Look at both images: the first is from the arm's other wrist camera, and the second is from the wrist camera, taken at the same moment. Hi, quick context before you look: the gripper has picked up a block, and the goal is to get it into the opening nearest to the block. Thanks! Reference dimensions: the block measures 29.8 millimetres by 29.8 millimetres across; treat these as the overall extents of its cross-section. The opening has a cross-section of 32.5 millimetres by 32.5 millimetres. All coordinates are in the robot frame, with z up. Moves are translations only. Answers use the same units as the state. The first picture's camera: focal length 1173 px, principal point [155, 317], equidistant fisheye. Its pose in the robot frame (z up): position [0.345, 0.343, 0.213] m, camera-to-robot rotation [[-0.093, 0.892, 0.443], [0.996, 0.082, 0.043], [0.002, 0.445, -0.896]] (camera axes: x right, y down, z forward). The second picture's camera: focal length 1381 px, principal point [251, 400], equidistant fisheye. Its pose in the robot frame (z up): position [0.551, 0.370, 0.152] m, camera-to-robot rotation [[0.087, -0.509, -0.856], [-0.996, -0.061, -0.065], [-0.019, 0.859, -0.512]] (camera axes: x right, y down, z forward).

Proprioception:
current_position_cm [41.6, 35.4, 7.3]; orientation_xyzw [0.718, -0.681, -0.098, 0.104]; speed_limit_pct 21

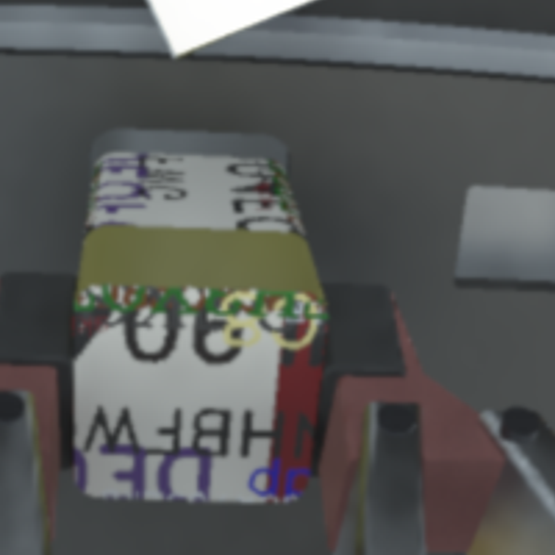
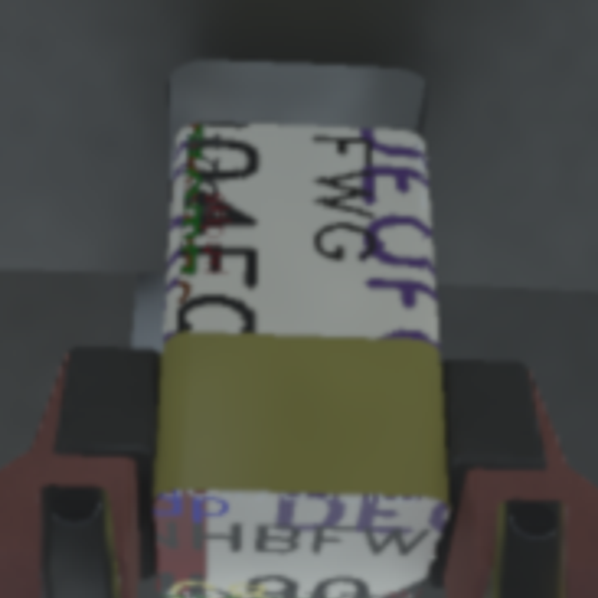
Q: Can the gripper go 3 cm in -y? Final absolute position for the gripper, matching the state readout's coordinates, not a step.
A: [41.6, 32.4, 7.3]

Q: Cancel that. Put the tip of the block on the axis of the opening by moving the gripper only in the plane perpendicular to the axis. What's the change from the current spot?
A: [0.0, 0.0, 0.0]
